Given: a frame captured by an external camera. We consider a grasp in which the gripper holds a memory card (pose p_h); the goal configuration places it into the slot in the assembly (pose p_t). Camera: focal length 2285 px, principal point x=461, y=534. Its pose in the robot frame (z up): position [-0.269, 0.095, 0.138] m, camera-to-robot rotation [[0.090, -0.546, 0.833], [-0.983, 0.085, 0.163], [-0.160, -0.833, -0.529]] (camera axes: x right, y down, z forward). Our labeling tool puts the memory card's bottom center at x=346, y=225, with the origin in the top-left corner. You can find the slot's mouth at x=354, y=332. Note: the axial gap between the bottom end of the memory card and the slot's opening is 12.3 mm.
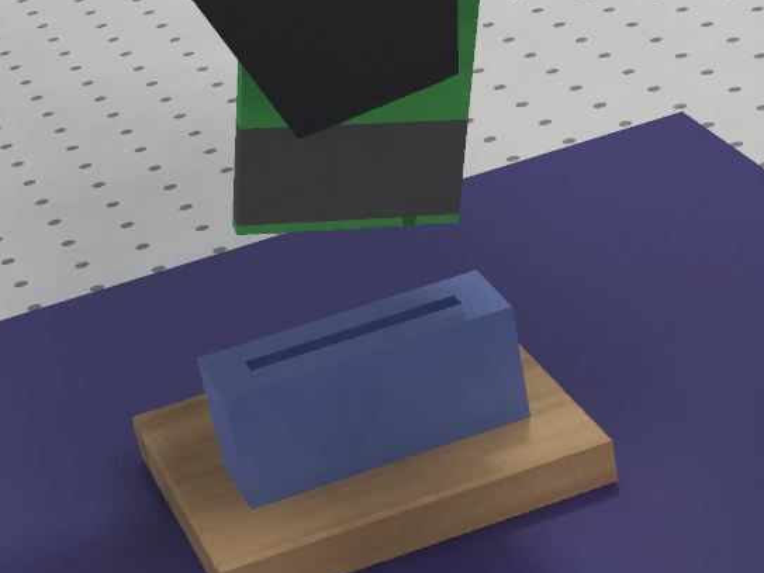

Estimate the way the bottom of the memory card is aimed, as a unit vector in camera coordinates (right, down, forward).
[-0.09, 0.82, 0.57]
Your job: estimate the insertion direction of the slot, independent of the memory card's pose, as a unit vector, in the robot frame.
[0.00, 0.00, -1.00]
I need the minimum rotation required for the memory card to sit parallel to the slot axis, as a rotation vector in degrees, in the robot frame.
[-14, 1, 0]
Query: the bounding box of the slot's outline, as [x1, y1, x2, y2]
[244, 295, 461, 370]
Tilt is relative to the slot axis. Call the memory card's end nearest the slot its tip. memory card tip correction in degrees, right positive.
14
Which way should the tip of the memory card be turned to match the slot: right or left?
Right
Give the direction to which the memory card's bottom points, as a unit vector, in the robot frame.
[0.02, 0.25, -0.97]
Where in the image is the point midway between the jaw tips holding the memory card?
x=360, y=78
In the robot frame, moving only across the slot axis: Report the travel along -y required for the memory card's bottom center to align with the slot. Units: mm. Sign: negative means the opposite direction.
-1.4
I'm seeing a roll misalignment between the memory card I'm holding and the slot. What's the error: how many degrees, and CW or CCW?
5° CW
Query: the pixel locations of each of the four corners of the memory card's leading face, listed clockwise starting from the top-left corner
x=232, y=226, x=452, y=214, x=458, y=223, x=236, y=236
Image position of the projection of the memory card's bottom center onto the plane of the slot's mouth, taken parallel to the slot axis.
x=367, y=328
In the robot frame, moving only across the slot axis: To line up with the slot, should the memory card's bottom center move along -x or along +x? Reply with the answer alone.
-x
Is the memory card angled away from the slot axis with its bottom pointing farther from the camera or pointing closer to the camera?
farther
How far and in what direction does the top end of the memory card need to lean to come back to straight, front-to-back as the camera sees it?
5° away from the camera
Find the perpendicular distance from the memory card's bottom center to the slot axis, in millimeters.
1.6 mm
